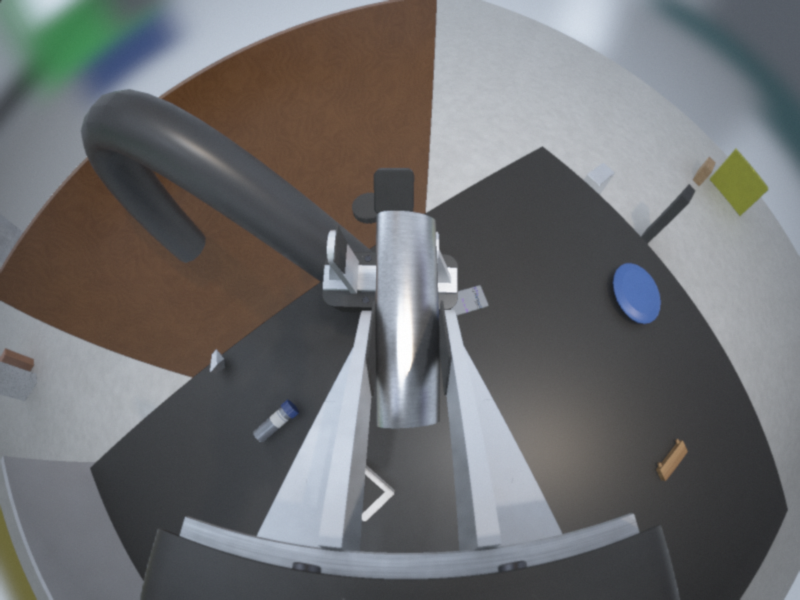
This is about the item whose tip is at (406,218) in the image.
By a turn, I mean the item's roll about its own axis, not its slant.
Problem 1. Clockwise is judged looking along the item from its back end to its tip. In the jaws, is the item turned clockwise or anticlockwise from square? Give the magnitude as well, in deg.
22 degrees clockwise
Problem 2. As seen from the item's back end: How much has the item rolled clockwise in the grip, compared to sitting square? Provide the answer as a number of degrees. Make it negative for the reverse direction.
22
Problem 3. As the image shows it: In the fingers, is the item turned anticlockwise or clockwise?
clockwise
